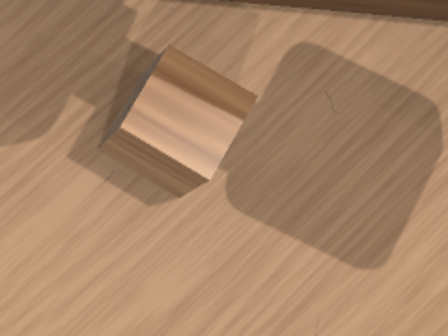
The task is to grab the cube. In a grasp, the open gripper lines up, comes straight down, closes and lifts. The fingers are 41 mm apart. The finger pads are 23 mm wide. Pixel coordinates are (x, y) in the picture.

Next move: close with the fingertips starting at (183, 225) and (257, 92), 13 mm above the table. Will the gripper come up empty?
No.
